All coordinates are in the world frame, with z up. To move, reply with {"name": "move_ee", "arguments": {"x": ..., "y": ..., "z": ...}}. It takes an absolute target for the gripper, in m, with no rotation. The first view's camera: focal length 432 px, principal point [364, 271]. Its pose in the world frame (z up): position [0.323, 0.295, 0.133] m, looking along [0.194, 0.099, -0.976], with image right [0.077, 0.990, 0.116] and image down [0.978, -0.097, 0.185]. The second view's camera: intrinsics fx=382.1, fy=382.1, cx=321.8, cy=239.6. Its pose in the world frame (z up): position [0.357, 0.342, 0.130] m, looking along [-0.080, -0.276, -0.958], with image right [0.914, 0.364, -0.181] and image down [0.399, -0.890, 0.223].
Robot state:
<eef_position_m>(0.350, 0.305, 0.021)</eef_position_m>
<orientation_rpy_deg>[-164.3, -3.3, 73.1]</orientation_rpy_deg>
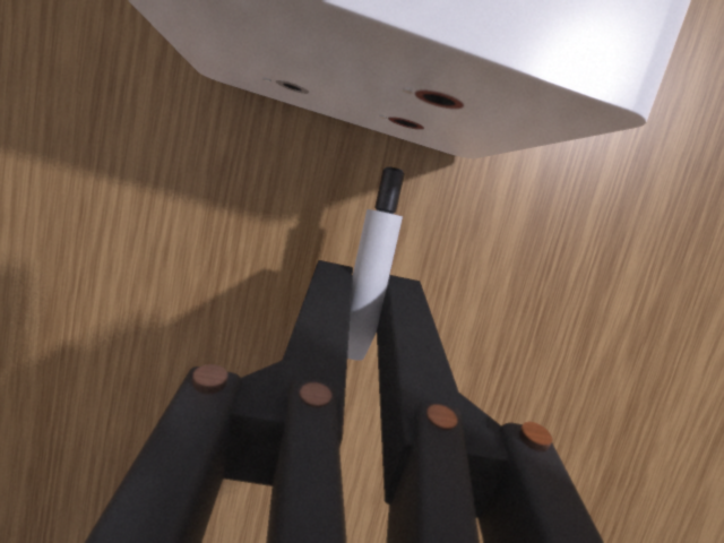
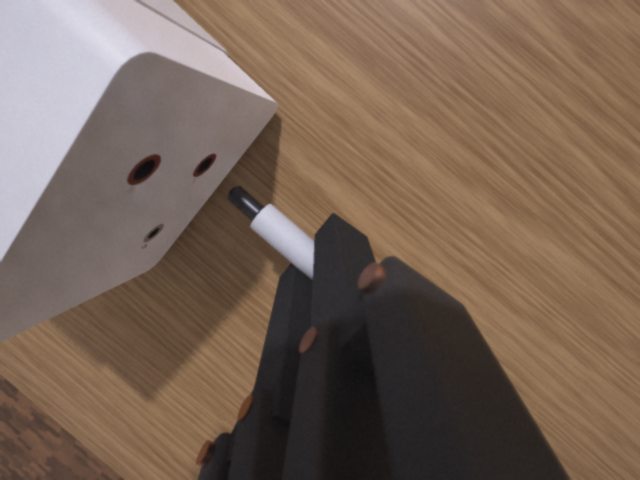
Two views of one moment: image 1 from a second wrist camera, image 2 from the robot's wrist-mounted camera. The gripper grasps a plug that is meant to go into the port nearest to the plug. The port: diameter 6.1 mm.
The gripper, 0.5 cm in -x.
{"name": "move_ee", "arguments": {"x": 0.345, "y": 0.305, "z": 0.021}}
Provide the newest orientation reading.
[-164.3, -3.3, 73.1]
